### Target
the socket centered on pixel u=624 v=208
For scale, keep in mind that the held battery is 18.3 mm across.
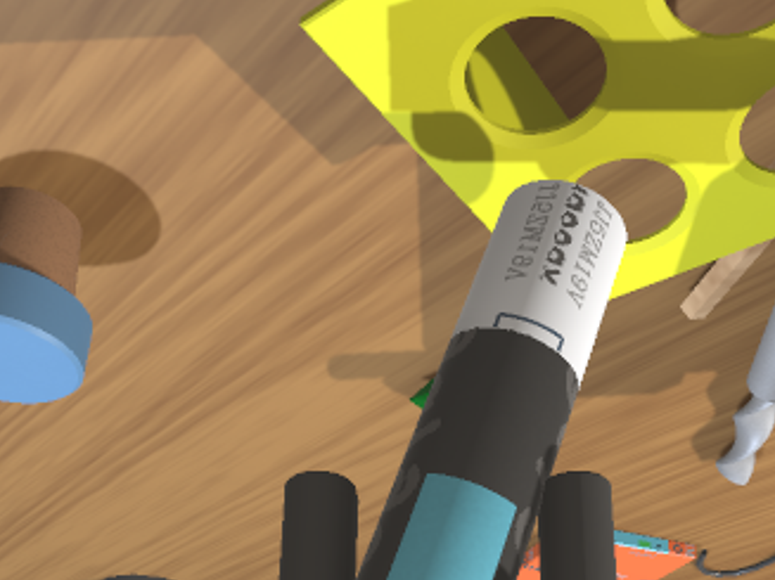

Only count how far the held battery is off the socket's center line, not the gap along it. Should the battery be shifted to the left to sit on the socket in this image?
No
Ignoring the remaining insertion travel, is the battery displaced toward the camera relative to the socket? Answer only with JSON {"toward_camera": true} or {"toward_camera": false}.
{"toward_camera": true}
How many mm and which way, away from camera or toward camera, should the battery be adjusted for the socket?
12.0 mm away from the camera.
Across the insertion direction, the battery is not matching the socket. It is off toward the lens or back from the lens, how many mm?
Toward the lens, 12.0 mm.
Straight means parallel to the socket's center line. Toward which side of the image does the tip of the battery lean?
Right
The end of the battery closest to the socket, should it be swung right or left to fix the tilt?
It should be swung left.
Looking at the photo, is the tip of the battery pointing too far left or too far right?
It's pointing too far right.
